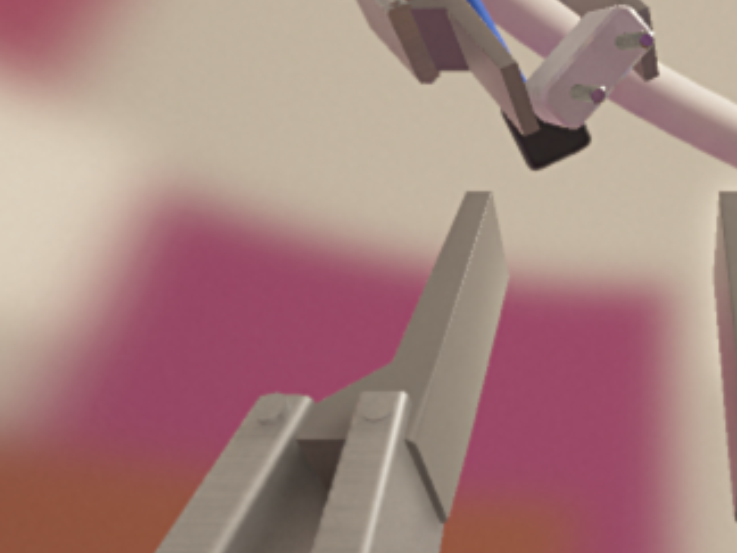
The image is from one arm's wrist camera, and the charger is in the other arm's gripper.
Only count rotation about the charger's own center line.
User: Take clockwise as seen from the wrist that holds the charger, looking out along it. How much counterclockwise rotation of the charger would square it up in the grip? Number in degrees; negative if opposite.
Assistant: +23.7

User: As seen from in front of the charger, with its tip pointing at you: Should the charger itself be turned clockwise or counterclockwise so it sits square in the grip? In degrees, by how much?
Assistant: Clockwise, 23.7°

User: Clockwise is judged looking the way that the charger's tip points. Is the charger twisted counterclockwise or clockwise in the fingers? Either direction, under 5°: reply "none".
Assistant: Clockwise
